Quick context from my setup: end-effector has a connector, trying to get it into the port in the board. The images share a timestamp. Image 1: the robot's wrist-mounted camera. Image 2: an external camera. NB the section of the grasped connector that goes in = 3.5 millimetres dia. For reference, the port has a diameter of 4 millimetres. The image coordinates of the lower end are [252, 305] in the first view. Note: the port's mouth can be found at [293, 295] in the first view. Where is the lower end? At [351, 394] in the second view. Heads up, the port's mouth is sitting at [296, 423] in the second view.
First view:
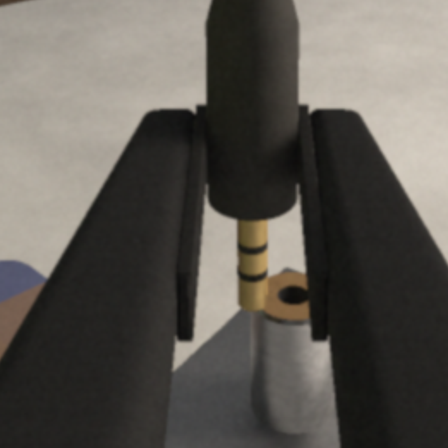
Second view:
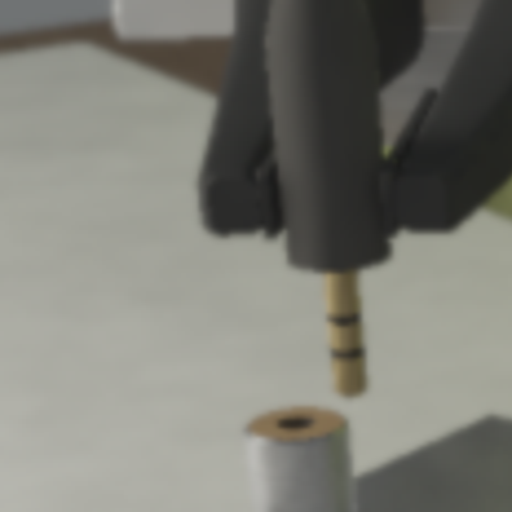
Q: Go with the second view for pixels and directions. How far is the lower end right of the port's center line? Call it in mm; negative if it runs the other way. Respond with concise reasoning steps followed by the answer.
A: Lower end at [351, 394], port at [296, 423]
Gap along the axis ≈ 1.5 mm
Pushed straight in, it lands at [352, 408]
Its miss has a component of 57.8 px right
Scale that way ≈ 10.06 px/mm
Offset = 57.8 / 10.06 = 5.7 mm
Final answer: 5.7

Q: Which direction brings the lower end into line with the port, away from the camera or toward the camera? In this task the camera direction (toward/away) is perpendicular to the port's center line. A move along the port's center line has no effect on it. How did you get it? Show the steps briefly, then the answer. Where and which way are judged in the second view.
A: The second view: lower end at [351, 394], port at [296, 423]
The first view: lower end at [252, 305], port at [293, 295]
Let g be the gap along the axis, d the offset away from the second view's camera, and s the offset to the right in the second view
s ≈ 5.7 mm
In the second view it looks 2.4 mm out along the axis: 0.94 g + 0.34 d = 2.4
In the first view it looks -1.2 mm out along the axis: 0.83 g - 0.55 d - 0.14 s = -1.2
Solving: g = 1.5 mm, d = 3.0 mm
Final answer: toward

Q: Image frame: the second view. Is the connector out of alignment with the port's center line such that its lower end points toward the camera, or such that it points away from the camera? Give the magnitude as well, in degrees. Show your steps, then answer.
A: If it were straight, the connector would be seen about 71° from end-on
It's seen about 71° from end-on
Its rear end leans 71 - 71 = 0°
Final answer: 0°

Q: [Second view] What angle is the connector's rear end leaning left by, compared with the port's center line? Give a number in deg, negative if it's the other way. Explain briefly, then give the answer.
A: Lower end at [351, 394]
30 mm back along its center line: [325, 92]
If it were straight, that would be at [325, 92]
The difference has a component of 0.0 px left
At about 10.64 px/mm, that's 0.0 / 10.64 = 0.0 mm
Its rear end leans asin(0.0 / 30) = 0° that way
Final answer: 0
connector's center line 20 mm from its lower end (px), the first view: [252, 148]
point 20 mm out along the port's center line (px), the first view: [295, 143]
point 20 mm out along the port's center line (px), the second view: [276, 224]
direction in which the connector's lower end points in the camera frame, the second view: [0.03, 0.88, 0.47]
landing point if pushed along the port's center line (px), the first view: [252, 317]

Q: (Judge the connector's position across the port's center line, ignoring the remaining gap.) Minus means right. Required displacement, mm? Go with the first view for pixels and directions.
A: -4.9 mm

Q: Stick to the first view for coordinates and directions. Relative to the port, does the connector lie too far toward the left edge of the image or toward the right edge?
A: It lies too far toward the left edge.
